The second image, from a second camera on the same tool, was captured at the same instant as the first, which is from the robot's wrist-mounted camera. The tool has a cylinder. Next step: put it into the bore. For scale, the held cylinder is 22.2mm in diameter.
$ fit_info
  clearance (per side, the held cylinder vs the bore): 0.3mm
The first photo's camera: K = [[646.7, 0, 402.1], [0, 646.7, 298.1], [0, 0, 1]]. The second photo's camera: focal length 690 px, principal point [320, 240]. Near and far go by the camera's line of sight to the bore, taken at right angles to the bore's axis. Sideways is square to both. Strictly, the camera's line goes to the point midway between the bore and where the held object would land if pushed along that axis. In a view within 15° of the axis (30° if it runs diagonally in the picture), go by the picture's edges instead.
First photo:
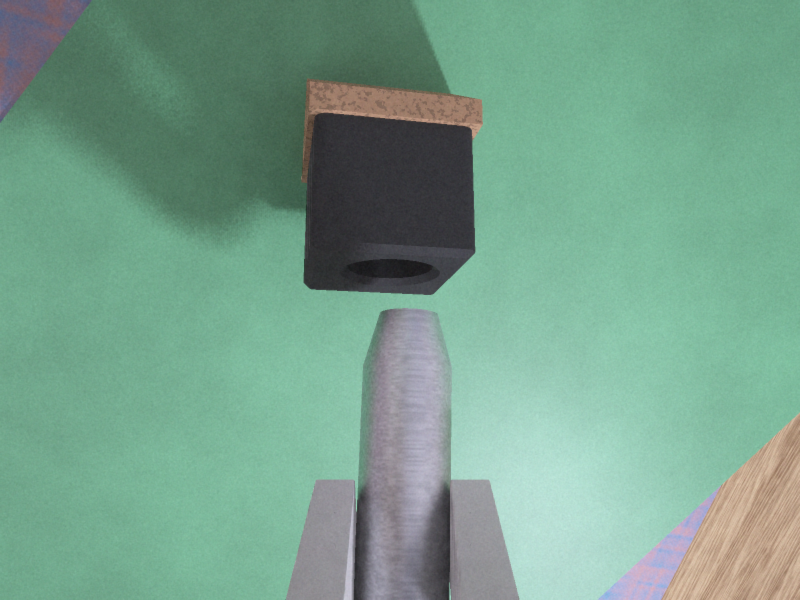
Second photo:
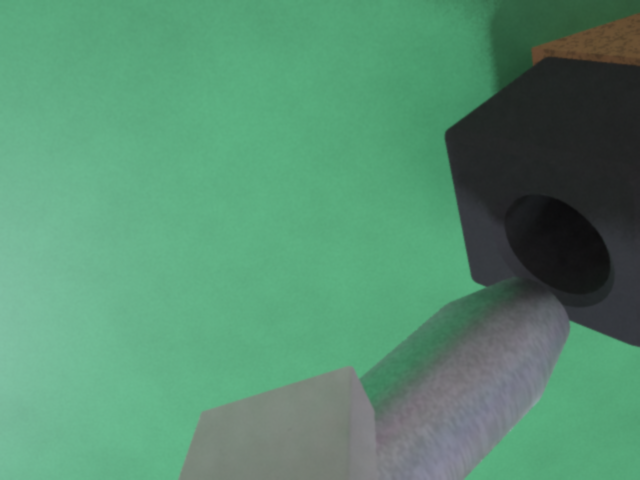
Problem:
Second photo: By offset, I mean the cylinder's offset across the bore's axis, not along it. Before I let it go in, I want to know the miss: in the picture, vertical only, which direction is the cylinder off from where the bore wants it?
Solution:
Down
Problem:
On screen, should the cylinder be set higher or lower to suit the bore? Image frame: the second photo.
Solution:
higher
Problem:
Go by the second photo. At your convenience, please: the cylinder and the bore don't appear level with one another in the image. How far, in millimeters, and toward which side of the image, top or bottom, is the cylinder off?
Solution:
Toward the bottom, 5.8 mm
